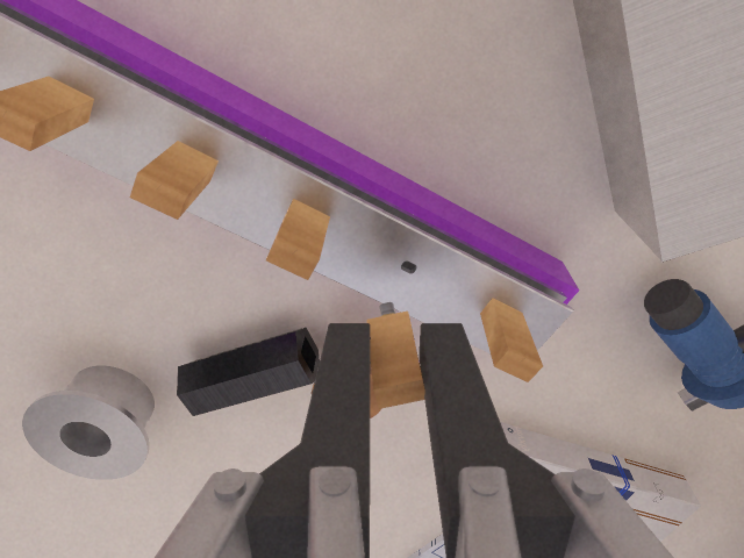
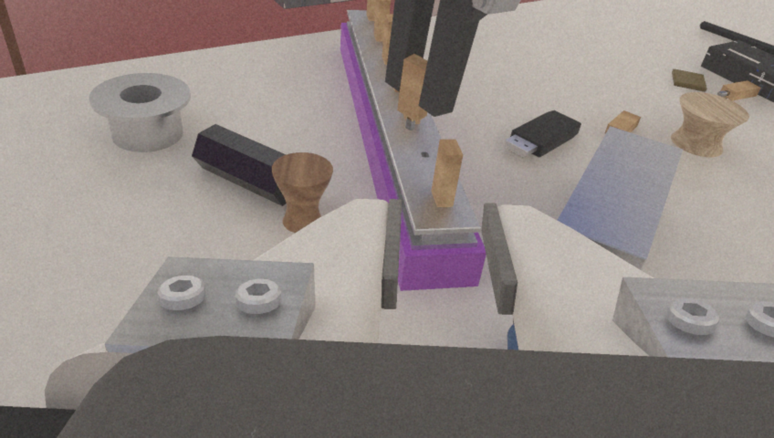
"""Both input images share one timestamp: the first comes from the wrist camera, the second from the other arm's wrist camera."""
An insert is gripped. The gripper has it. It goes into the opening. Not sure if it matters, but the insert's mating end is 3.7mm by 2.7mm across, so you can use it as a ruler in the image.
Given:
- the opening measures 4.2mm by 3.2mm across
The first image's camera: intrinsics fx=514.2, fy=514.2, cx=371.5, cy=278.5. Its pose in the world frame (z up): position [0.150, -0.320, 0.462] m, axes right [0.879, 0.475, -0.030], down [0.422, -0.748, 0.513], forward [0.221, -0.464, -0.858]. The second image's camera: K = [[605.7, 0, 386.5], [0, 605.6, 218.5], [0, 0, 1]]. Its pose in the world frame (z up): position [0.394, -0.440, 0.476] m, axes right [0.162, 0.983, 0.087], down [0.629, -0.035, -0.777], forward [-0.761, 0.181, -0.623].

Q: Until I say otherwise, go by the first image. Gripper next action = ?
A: Swing the insert's rear end 6 degrees to the left and 4 degrees toward the viewer, pivoting on its tip. Roll it 41 degrees clockwise, as seen from its rear end. Move the insert 6.0 mm to the right and 4.9 mm toward the viewer. Then slide it straight in.
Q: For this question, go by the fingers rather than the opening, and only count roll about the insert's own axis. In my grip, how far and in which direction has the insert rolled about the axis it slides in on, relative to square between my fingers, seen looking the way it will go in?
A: 12° counterclockwise
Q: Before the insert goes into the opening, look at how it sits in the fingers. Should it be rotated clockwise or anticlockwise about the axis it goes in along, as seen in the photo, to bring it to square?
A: It should be rotated clockwise.
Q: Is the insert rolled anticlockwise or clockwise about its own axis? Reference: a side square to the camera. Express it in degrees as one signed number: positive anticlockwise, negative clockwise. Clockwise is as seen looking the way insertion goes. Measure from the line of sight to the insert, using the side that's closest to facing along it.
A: 4
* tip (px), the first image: (386,306)
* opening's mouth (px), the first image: (408,267)
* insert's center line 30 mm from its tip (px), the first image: (400,393)
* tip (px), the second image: (409,127)
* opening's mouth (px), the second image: (425,154)
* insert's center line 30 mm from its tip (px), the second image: (419,62)
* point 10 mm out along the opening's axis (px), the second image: (428,134)
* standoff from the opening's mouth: 11.4 mm
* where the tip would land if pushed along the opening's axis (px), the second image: (406,151)
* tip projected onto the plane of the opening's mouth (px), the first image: (387,283)
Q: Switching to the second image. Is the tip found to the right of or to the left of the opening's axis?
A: left
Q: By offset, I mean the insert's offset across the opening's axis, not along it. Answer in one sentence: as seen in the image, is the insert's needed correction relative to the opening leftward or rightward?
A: Its needed correction is rightward.
